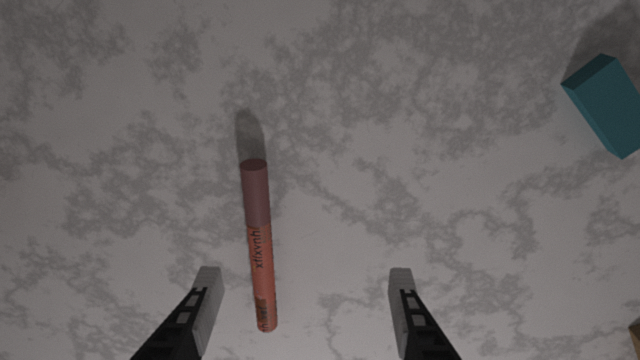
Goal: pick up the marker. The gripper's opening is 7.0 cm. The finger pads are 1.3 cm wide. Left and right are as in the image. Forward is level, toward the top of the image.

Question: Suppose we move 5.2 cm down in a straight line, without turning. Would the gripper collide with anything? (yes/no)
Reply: no
